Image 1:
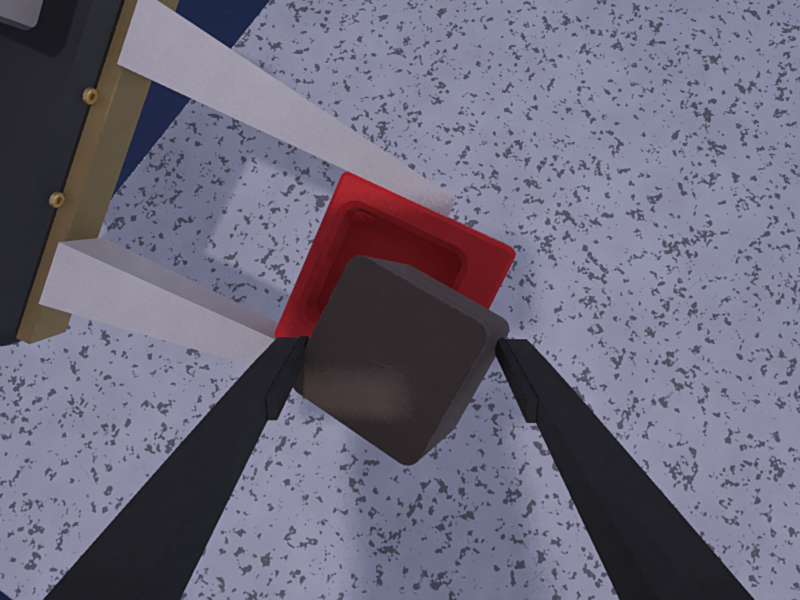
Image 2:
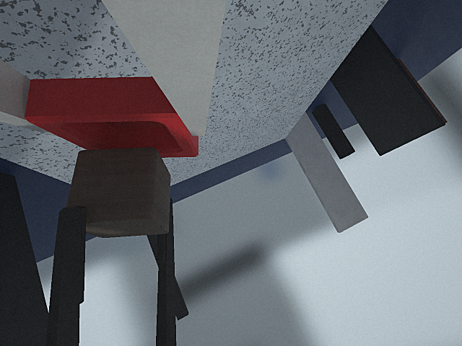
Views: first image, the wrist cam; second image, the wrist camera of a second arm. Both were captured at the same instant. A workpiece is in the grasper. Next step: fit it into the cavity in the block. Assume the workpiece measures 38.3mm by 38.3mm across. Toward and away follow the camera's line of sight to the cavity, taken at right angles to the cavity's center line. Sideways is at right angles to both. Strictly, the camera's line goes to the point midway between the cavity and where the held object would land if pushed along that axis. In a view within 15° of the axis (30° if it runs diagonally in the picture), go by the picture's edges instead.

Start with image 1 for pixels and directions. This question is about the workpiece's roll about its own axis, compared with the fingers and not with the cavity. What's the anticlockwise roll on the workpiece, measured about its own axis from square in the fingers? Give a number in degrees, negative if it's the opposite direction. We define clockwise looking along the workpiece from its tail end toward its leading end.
-28.8

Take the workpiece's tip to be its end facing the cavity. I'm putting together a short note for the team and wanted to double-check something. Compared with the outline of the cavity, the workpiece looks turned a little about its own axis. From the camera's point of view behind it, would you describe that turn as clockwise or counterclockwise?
Clockwise

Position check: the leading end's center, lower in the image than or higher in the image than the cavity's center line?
lower

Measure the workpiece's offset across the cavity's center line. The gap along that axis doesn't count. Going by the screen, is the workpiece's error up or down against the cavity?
The error is down on the screen.

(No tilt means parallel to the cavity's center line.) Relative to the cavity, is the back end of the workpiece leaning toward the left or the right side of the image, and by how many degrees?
Toward the left side, 10.5 degrees

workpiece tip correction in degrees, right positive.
-10.5

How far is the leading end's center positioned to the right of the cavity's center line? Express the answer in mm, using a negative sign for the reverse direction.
+15.0

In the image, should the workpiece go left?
Yes

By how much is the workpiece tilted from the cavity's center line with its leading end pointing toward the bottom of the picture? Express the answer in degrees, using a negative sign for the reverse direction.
+7.8

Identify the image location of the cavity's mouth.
(379, 288)

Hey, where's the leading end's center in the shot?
(425, 347)

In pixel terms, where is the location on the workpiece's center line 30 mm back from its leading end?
(390, 357)

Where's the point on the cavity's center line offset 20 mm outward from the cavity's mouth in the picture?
(366, 297)

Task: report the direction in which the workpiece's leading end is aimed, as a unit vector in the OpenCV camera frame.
[0.33, 0.00, 0.94]

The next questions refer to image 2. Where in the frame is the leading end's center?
(130, 165)

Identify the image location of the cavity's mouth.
(131, 140)

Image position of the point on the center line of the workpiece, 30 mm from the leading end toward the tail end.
(124, 218)

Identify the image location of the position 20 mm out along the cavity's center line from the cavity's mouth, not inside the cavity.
(128, 181)

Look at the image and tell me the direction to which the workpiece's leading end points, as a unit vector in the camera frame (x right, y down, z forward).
[-0.08, -0.91, 0.41]

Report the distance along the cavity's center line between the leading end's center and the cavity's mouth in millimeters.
7.2 mm

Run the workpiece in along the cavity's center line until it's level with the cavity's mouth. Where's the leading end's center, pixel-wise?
(131, 153)

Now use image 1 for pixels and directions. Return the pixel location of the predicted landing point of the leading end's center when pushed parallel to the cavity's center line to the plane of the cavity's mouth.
(427, 342)
